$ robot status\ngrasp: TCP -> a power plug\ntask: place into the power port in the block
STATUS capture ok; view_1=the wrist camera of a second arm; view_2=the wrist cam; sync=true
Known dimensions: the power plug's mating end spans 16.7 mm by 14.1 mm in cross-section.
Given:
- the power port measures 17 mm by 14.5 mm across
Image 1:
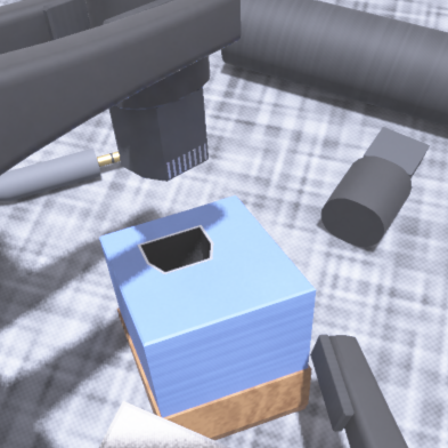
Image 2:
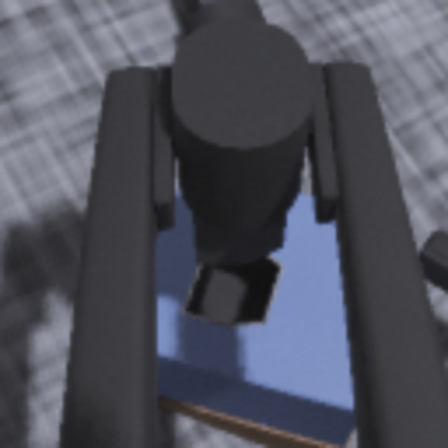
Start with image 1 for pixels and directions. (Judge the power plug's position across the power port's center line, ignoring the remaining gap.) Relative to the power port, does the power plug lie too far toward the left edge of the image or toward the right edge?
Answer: It lies too far toward the right edge.
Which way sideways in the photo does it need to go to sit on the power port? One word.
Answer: left
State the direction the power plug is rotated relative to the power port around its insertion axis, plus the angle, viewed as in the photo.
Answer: counterclockwise, 20°
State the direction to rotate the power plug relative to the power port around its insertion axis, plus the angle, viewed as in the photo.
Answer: clockwise, 20°
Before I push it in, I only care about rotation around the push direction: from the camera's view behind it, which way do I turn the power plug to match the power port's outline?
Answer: Clockwise
